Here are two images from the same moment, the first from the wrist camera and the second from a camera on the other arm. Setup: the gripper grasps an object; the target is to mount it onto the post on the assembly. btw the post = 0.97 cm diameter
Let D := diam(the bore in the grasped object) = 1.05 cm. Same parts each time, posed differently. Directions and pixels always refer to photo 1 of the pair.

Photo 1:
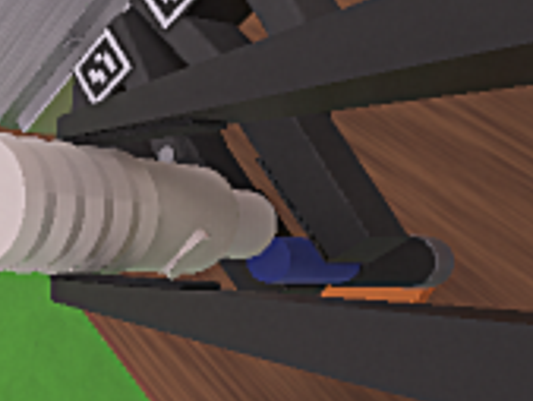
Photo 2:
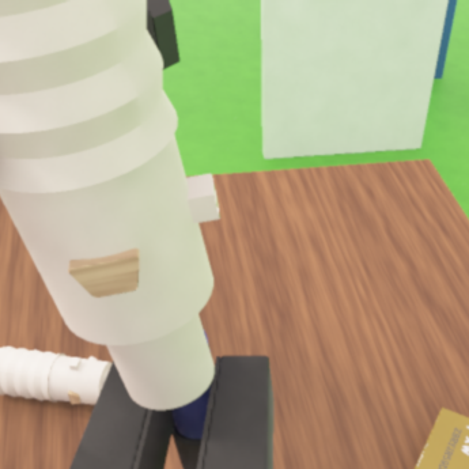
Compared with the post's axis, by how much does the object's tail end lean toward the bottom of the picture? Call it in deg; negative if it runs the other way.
-1.6

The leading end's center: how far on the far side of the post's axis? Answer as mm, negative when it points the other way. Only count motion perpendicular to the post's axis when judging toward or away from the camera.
6

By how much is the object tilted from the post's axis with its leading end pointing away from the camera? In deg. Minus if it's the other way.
4.1

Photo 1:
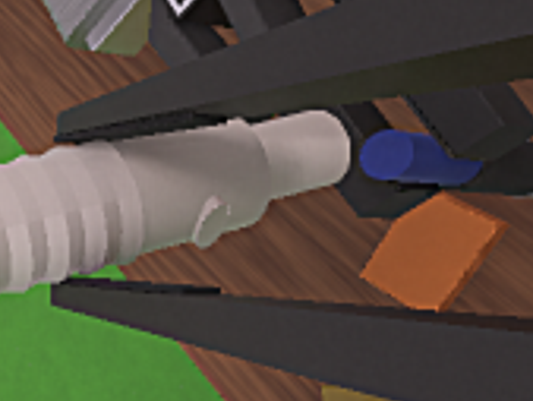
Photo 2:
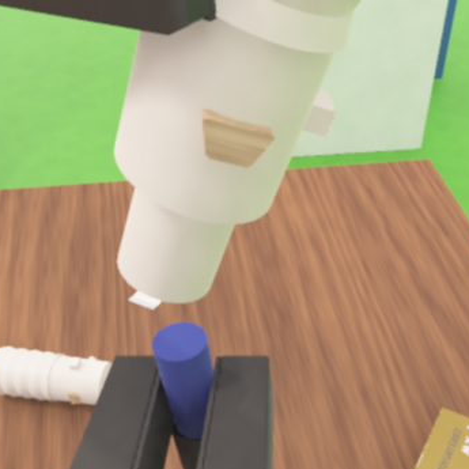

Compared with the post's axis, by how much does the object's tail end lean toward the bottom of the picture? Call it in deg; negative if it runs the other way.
18.7

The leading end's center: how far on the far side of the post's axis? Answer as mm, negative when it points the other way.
2

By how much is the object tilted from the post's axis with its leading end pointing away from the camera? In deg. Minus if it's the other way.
-15.3

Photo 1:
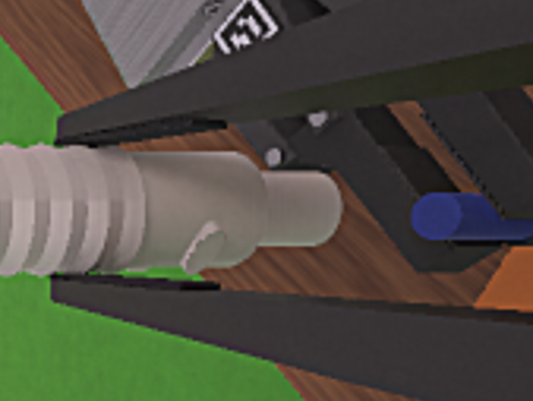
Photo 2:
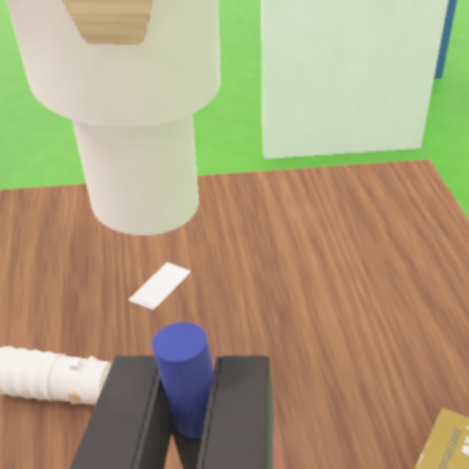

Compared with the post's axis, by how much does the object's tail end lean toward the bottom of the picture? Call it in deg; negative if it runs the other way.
1.4

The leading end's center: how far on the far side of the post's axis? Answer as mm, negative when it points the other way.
2

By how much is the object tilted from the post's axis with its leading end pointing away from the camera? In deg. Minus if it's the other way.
-6.7

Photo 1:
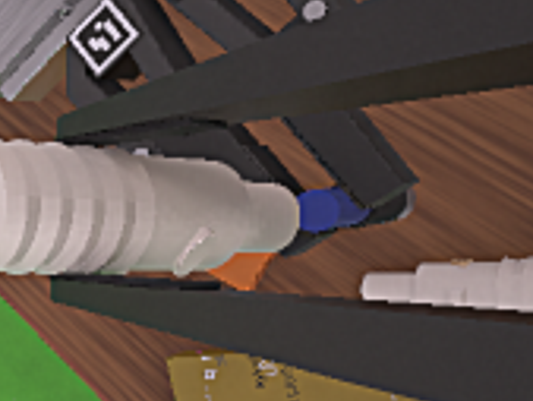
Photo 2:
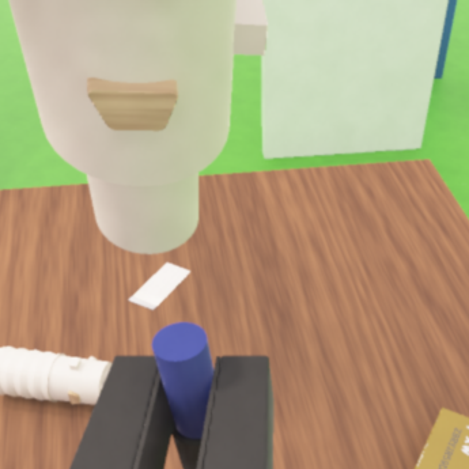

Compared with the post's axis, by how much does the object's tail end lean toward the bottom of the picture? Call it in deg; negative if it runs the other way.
-8.2

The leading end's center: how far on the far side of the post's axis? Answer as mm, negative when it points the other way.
0

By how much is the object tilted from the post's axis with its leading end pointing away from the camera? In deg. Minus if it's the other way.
-16.8

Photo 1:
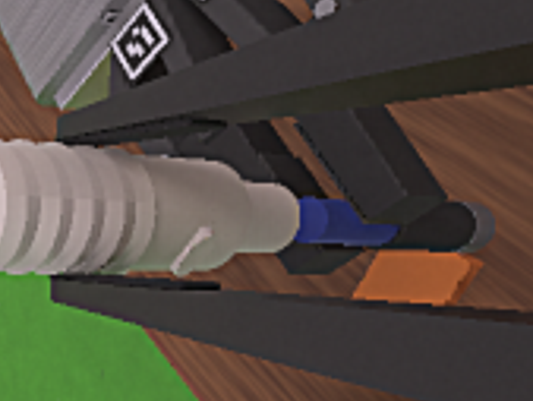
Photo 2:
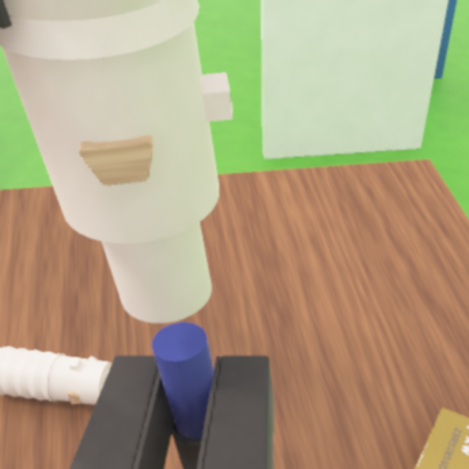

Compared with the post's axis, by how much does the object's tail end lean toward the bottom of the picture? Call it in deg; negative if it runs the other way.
0.0

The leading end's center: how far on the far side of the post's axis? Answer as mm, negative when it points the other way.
0

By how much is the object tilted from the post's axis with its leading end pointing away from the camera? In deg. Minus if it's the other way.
0.0

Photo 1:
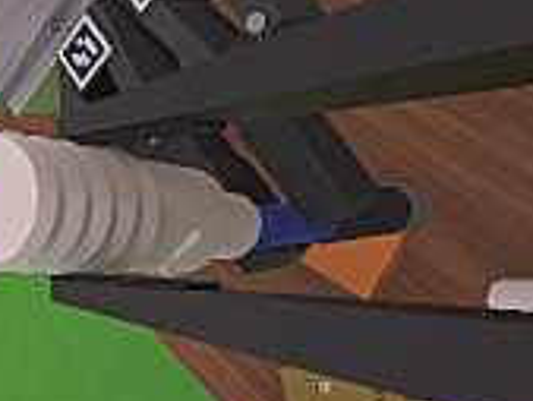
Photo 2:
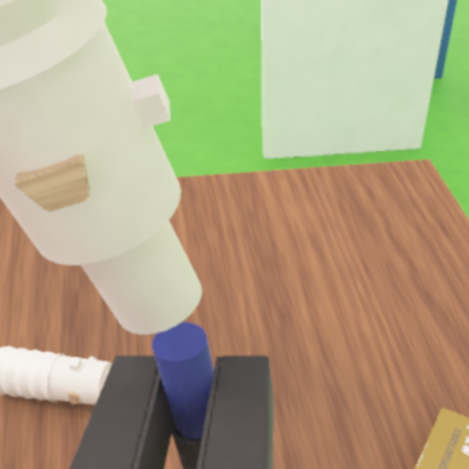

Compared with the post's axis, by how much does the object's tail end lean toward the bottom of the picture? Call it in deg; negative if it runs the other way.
-7.6

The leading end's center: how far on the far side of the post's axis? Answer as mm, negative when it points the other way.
-1

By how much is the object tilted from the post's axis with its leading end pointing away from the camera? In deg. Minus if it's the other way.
9.3
